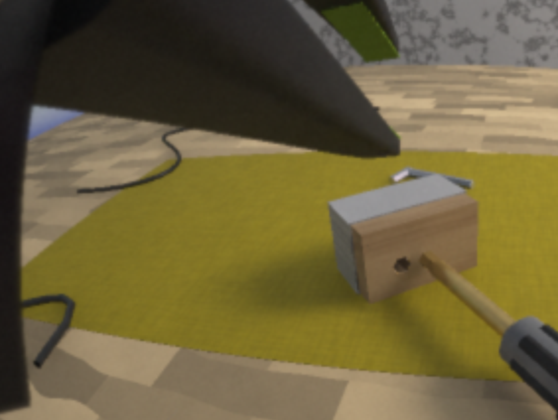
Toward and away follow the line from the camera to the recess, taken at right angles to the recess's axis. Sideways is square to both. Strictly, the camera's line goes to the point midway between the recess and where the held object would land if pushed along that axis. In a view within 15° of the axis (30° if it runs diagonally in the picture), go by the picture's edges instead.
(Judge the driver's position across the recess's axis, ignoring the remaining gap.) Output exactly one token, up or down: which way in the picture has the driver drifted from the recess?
up
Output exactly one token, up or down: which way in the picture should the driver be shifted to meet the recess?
down
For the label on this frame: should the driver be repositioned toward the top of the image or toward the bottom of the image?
Bottom
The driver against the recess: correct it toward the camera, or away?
toward the camera
